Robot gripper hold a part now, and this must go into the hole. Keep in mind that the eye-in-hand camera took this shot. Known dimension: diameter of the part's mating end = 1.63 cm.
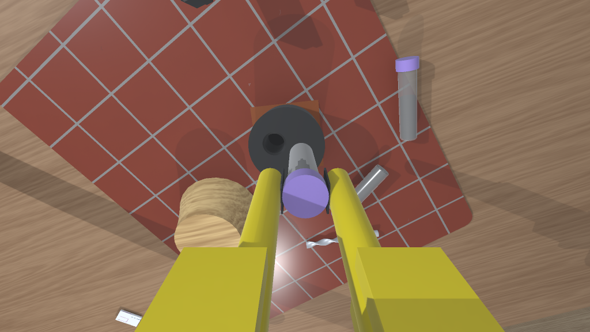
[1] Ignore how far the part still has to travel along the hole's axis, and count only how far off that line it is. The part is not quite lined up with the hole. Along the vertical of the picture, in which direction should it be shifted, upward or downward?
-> Downward
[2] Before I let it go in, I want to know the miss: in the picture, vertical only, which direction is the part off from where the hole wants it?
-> Up
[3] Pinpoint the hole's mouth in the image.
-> (274, 143)
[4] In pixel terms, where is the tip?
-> (301, 154)
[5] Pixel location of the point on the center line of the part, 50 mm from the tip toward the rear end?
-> (303, 176)
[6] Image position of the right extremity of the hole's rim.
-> (284, 143)
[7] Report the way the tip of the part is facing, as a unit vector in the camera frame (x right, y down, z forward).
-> [0.00, -0.28, 0.96]
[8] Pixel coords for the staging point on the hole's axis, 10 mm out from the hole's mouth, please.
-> (273, 146)
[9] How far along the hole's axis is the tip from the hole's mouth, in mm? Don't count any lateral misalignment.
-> Hard to tell from nearly end-on: about 24 to 48 mm. A side view would help.
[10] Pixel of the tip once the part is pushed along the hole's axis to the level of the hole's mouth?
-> (300, 142)
